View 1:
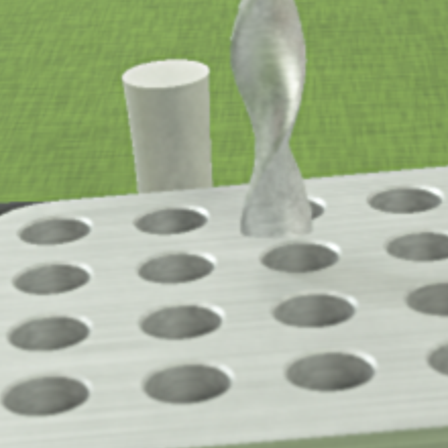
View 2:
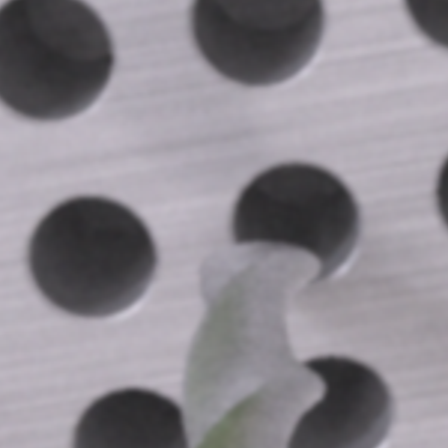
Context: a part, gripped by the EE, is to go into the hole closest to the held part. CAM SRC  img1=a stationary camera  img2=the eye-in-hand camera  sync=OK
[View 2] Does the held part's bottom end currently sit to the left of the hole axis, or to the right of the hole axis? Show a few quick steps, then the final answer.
Leading end at (260, 267), hole at (296, 226)
Gap along the axis ≈ 4.9 mm
Pushed straight in, it lands at (261, 251)
Its miss has a component of 32.4 px to the left
Scale that way ≈ 11.33 px/mm
Offset = 32.4 / 11.33 = 2.9 mm
Answer: Left
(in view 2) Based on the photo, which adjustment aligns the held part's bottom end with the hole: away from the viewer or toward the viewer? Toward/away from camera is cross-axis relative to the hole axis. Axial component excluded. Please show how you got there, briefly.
View 2: leading end at (260, 267), hole at (296, 226)
View 1: leading end at (276, 231), hole at (300, 255)
Let g be the gap along the axis, d the offset away from view 2's camera, and s the offset to the right in view 2
s ≈ -2.9 mm
In view 2 it looks 3.7 mm out along the axis: 0.29 g + 0.96 d + 0.03 s = 3.7
In view 1 it looks 3.7 mm out along the axis: 0.91 g - 0.4 d - 0.07 s = 3.7
Solving: g = 4.9 mm, d = 2.5 mm
Answer: Toward
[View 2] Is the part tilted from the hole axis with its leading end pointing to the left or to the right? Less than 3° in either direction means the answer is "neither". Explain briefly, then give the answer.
Leading end at (260, 267)
30 mm back along its center line: (252, 410)
If it were straight, that would be at (247, 397)
The difference has a component of 5.9 px to the right
At about 14.08 px/mm, that's 5.9 / 14.08 = 0.4 mm
Its back end leans asin(0.4 / 30) = 1° that way, so its leading end points to the left
Answer: neither
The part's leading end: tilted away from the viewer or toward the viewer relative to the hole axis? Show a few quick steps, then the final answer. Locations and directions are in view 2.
Leading end at (260, 267)
30 mm back along its center line: (252, 410)
If it were straight, that would be at (247, 397)
The difference has a component of 13.0 px away from the viewer
At about 13.0 px/mm, that's 13.0 / 13.0 = 1.0 mm
Its back end leans asin(1.0 / 30) = 2° that way, so its leading end points toward the viewer
Answer: Toward
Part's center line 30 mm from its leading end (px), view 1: (266, 34)
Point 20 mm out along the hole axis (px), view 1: (293, 127)
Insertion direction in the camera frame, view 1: [0.09, 0.91, 0.41]
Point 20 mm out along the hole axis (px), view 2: (292, 299)
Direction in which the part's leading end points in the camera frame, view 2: [-0.06, -0.37, 0.93]
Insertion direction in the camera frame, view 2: [-0.05, -0.34, 0.94]
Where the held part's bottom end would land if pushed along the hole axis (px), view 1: (278, 262)
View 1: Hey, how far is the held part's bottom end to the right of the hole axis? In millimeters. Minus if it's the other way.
-3.2
